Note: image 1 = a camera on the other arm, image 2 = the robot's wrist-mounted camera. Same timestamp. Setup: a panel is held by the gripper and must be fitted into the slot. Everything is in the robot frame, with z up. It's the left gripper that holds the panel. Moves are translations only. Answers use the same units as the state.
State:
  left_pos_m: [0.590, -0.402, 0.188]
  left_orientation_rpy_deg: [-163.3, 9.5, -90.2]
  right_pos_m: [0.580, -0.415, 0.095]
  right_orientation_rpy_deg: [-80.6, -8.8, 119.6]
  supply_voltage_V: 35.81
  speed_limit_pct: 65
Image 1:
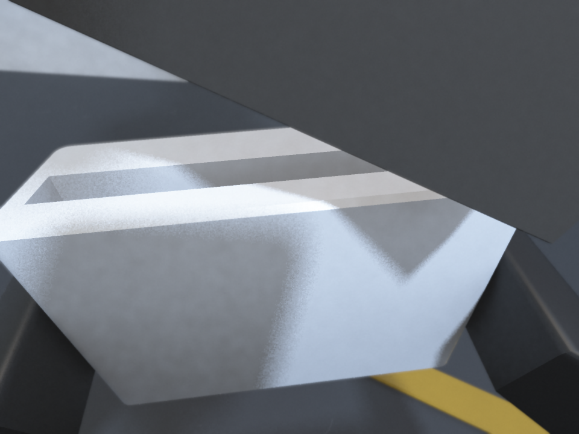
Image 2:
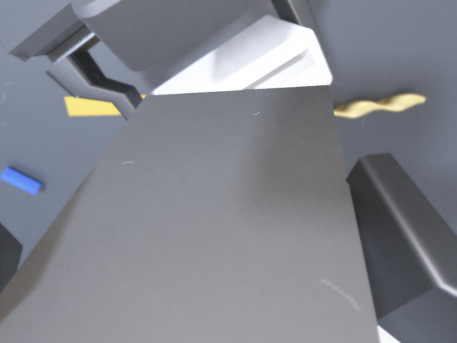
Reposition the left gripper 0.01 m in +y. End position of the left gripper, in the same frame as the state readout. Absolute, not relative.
[0.590, -0.392, 0.188]
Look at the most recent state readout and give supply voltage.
35.81 V
